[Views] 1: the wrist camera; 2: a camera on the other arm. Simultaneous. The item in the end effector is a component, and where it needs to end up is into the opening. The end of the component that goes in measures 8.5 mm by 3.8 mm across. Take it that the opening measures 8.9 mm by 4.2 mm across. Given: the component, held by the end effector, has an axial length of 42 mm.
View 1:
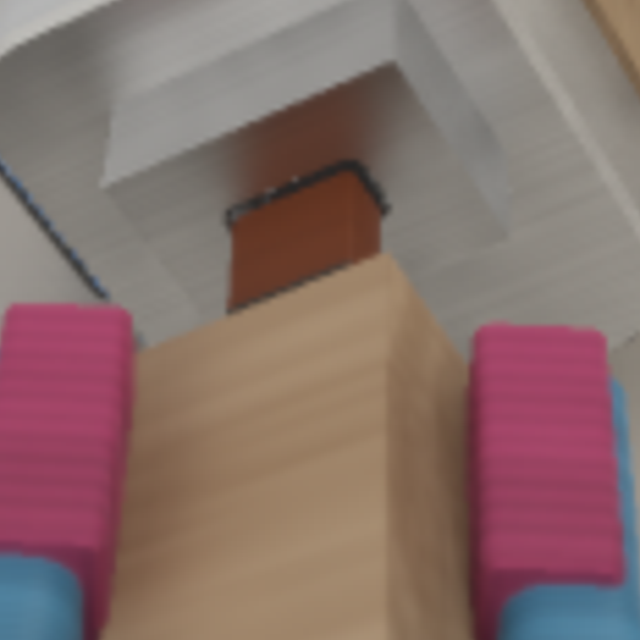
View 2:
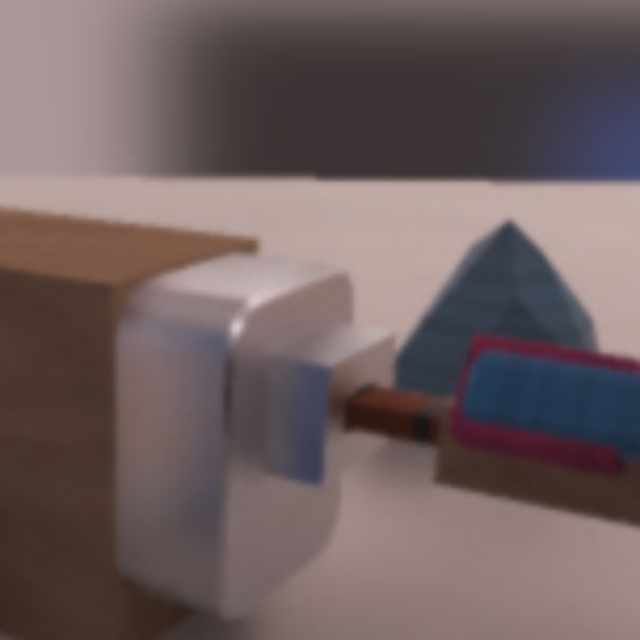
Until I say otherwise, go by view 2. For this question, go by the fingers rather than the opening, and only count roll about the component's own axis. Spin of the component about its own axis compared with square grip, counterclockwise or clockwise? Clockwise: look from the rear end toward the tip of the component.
counterclockwise

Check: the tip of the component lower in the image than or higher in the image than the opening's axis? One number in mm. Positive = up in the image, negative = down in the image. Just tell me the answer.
0

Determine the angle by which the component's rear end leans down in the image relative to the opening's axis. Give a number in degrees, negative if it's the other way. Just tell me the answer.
0

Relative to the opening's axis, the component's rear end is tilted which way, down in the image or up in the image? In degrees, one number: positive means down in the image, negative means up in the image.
0

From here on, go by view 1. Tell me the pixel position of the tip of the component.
(306, 214)

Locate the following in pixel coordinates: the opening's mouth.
(306, 212)

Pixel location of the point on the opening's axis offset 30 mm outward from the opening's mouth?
(289, 581)

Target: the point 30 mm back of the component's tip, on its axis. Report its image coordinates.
(290, 583)

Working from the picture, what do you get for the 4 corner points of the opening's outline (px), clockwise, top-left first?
(225, 215), (354, 161), (388, 209), (259, 262)

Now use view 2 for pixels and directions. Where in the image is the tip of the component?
(362, 407)

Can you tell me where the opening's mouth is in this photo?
(361, 406)

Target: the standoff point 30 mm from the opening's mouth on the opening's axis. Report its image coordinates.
(606, 453)

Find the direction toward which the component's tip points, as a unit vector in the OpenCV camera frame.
[-0.84, -0.21, 0.50]

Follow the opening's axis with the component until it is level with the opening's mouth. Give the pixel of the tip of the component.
(361, 406)

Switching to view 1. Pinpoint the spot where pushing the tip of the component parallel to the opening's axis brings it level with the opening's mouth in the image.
(306, 212)

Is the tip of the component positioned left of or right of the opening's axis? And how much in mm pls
0 mm
